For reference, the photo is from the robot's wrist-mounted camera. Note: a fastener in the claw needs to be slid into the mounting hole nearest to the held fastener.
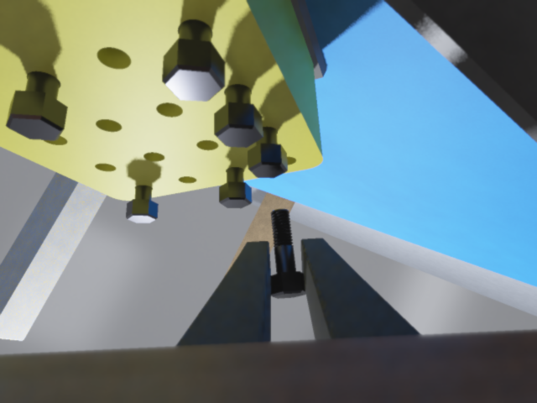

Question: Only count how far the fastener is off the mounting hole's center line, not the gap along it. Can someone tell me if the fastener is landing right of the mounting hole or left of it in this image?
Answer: It's landing left of it.
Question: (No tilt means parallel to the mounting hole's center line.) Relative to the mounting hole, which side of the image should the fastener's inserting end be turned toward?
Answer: Right
